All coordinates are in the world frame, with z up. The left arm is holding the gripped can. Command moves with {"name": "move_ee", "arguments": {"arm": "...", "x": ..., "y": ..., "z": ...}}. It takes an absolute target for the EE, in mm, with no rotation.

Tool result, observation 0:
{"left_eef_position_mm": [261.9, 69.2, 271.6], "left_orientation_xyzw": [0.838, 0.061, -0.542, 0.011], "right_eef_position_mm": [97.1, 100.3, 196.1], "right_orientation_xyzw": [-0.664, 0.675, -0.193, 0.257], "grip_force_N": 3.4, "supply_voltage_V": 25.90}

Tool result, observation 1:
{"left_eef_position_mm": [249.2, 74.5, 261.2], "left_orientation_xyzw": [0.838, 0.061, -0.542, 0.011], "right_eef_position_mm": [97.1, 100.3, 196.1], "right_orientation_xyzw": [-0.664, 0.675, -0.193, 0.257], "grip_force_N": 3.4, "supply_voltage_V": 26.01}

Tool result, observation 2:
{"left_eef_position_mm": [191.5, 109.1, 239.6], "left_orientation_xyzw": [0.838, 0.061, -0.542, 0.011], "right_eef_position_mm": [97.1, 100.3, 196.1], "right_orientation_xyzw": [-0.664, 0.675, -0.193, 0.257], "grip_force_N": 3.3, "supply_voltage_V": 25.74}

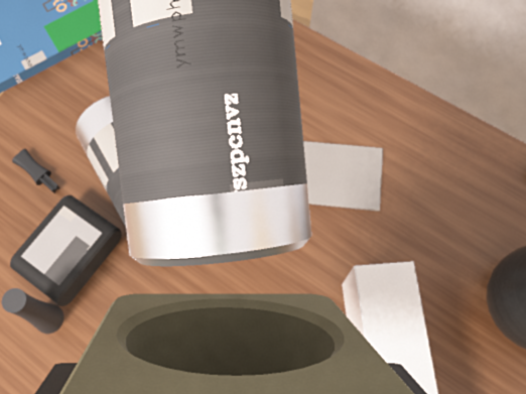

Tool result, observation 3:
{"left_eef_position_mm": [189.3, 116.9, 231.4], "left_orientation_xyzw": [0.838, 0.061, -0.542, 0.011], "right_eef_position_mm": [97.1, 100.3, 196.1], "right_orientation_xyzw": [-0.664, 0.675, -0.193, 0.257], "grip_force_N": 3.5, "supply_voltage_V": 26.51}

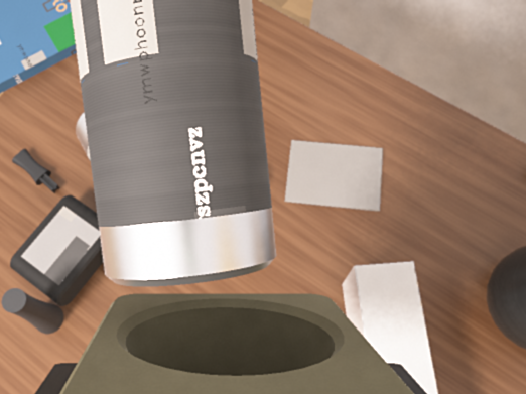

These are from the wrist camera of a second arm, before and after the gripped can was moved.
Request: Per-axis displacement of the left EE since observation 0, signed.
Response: [-72.6, 47.7, -40.2]
